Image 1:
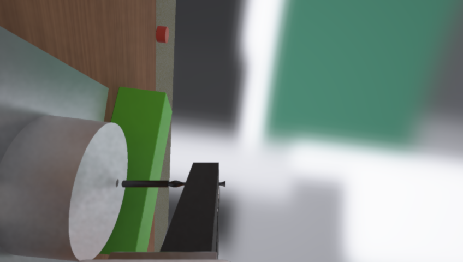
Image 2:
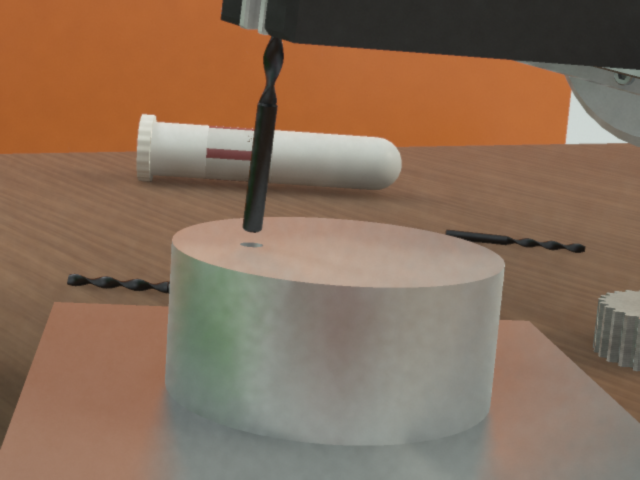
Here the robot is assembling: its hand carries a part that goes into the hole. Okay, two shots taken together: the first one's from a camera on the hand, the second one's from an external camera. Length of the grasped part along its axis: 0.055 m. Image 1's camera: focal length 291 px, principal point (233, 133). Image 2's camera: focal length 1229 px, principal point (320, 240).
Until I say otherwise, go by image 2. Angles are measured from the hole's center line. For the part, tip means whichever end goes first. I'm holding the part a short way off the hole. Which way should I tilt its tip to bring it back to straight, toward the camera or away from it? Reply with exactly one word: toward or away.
toward
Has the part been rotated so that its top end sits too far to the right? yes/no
yes
